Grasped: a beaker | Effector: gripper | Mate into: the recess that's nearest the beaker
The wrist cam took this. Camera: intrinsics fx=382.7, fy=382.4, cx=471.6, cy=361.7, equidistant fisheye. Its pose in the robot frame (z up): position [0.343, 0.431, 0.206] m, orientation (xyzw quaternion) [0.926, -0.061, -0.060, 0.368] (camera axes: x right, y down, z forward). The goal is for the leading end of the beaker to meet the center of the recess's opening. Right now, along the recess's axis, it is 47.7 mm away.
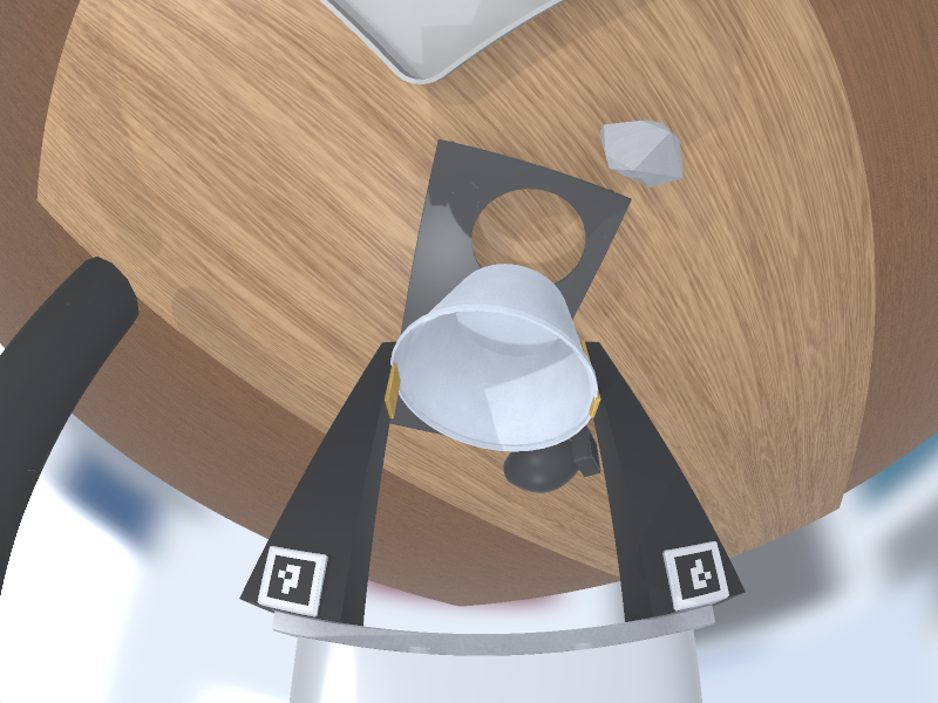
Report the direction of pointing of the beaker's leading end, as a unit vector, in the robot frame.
[0.16, 0.01, -0.99]

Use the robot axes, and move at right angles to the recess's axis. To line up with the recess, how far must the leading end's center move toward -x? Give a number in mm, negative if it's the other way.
-12.2

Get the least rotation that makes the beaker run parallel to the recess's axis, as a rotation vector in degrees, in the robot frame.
[-1, 9, 0]

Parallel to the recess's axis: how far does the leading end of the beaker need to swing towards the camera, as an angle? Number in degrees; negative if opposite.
-1

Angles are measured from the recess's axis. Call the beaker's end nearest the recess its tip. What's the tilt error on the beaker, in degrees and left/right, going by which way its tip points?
9° right

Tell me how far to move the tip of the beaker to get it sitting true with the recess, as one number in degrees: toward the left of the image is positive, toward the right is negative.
9°

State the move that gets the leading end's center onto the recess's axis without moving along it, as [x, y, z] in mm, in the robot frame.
[12.2, 11.1, 0.0]

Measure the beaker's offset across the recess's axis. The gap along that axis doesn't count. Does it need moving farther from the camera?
No.

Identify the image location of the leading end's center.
(509, 314)

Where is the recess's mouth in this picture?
(529, 243)

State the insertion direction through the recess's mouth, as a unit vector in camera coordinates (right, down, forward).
[0.07, -0.69, 0.72]

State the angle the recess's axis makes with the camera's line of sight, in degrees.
26

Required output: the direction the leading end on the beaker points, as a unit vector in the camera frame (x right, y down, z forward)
[0.22, -0.70, 0.68]

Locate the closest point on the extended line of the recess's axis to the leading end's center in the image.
(535, 291)

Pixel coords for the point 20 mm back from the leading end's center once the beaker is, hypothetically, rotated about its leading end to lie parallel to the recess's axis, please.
(510, 343)

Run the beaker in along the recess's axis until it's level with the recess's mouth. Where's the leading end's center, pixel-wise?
(508, 263)
